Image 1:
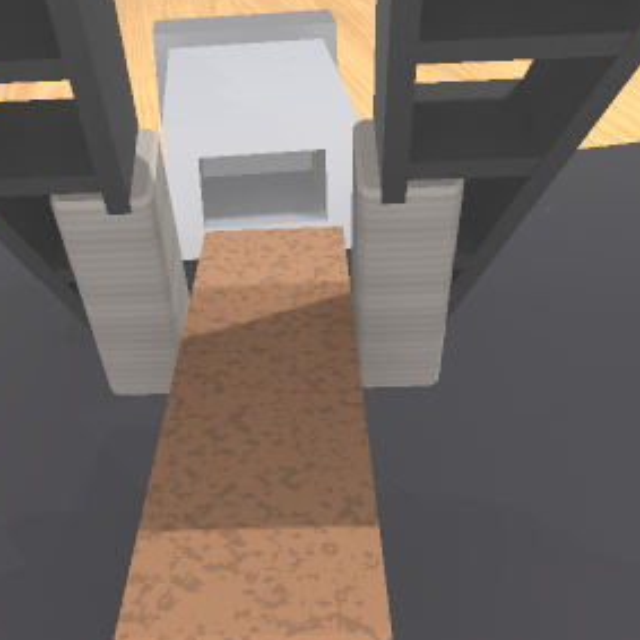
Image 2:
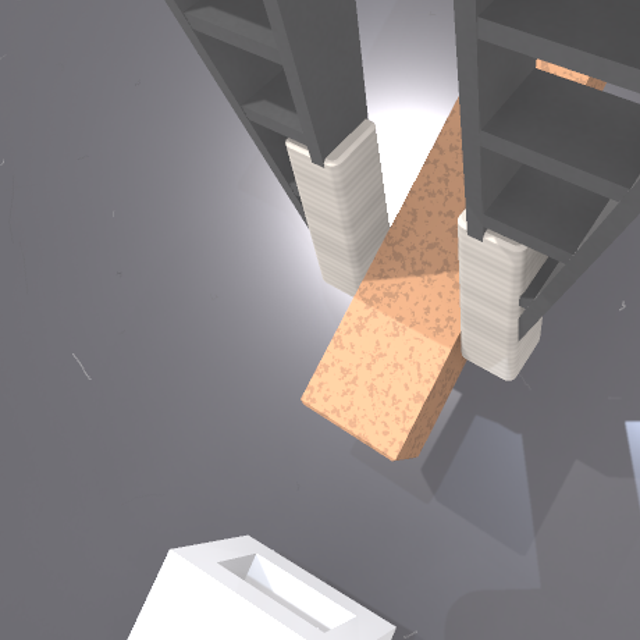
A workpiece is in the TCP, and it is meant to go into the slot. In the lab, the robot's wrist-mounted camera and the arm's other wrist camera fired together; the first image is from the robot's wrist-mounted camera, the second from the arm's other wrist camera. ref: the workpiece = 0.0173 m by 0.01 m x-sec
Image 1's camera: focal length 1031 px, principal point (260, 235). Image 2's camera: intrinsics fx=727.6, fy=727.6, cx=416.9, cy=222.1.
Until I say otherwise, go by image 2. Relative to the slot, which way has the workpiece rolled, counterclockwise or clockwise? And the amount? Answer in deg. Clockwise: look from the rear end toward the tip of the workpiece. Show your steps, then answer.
Across its tip, its midline runs from (316, 404) to (402, 459)
Matched to the slot, that would run from (316, 404) to (402, 459)
So it's rolled about 0°
Answer: 0 degrees
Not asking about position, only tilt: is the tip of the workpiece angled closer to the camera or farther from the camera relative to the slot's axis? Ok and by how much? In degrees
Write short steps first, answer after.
Tip at (358, 431)
50 mm back along its center line: (507, 140)
If it were straight, that would be at (486, 138)
The difference has a component of 7.8 px closer to the camera
At about 1.95 px/mm, that's 7.8 / 1.95 = 4.0 mm
Its rear end leans asin(4.0 / 50) = 5° that way, so its tip points farther from the camera
Answer: farther, 5 degrees
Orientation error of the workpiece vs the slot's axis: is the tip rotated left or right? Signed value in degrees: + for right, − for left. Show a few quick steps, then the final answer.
Tip at (358, 431)
50 mm back along its center line: (507, 140)
If it were straight, that would be at (486, 138)
The difference has a component of 19.6 px right
At about 6.3 px/mm, that's 19.6 / 6.3 = 3.1 mm
Its rear end leans asin(3.1 / 50) = 4° that way, so its tip points left
Answer: -4
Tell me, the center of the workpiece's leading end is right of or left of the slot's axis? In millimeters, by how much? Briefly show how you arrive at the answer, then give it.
Tip at (358, 431), slot at (287, 589)
Gap along the axis ≈ 24.1 mm
Pushed straight in, it lands at (289, 589)
Its miss has a component of 1.5 px right
Scale that way ≈ 6.91 px/mm
Offset = 1.5 / 6.91 = 0.2 mm
Answer: right, 0.2 mm
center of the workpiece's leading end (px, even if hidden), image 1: (275, 263)
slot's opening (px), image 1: (264, 189)
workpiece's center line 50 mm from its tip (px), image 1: (265, 499)
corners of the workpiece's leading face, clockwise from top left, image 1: (210, 233), (338, 228), (340, 293), (214, 297)
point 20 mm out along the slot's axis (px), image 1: (273, 245)
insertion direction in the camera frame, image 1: [-0.06, -0.41, 0.91]
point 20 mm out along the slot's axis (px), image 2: (345, 457)
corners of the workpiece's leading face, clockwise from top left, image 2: (303, 404), (329, 405), (412, 458), (392, 461)
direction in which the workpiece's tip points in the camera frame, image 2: [-0.46, 0.88, -0.08]
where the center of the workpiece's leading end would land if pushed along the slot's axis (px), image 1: (264, 193)
